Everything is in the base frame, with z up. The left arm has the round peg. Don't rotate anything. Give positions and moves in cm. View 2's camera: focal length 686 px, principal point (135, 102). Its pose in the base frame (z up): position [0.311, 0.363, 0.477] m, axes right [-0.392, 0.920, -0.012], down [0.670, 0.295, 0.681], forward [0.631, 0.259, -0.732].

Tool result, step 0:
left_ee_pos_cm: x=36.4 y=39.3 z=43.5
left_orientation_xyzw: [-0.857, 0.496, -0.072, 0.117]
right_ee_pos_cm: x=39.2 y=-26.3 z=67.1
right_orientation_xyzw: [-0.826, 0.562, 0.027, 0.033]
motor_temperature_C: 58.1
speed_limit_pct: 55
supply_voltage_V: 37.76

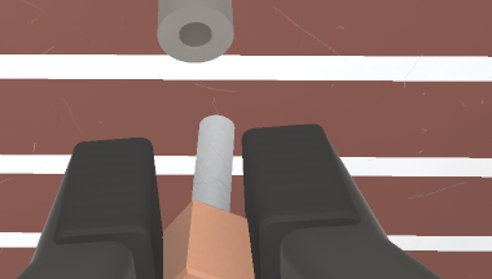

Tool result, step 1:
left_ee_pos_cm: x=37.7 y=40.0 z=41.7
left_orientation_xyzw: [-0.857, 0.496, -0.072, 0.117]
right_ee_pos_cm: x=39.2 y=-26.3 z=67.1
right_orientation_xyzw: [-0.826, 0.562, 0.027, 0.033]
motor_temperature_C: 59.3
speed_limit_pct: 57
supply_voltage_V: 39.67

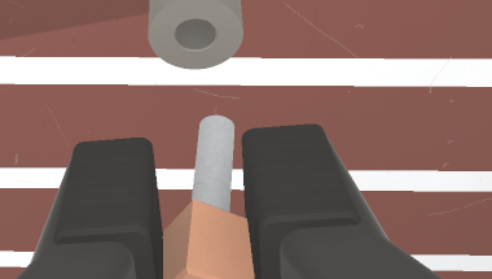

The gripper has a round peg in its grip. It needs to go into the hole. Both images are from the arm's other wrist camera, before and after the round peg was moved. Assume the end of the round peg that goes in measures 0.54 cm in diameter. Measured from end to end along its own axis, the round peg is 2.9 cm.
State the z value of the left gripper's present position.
41.7
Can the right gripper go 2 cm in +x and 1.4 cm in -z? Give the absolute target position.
x=41.2 y=-26.3 z=65.7
